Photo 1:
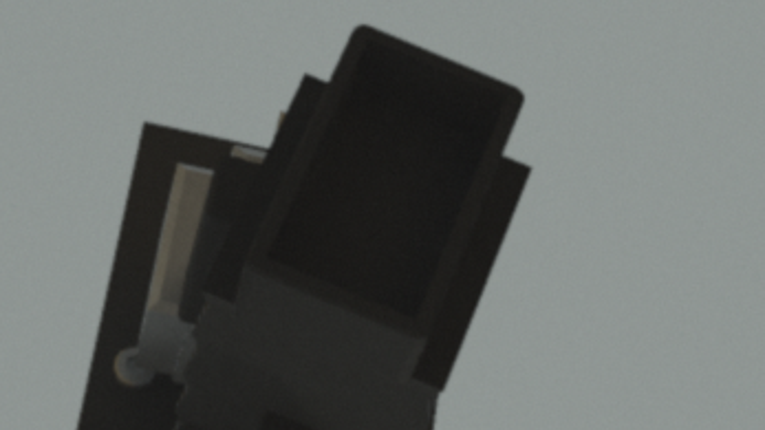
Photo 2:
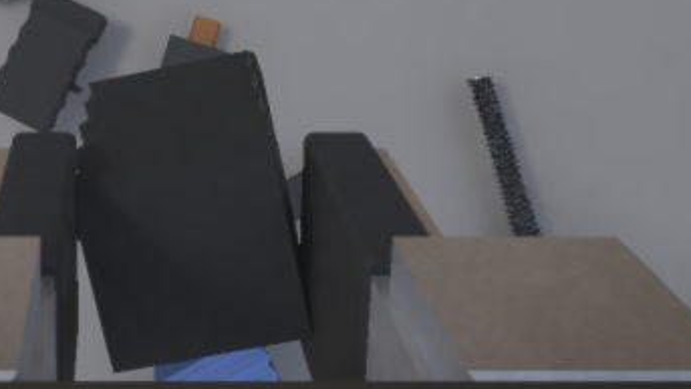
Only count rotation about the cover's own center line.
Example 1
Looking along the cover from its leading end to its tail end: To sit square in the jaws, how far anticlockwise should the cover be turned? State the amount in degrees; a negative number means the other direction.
12.9
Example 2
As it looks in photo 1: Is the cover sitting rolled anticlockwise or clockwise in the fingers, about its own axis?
Clockwise
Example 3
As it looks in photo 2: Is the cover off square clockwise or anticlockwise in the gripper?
Anticlockwise
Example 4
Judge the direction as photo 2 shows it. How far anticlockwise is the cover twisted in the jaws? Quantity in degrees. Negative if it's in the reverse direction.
12.9
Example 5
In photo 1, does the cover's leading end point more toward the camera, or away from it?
Toward
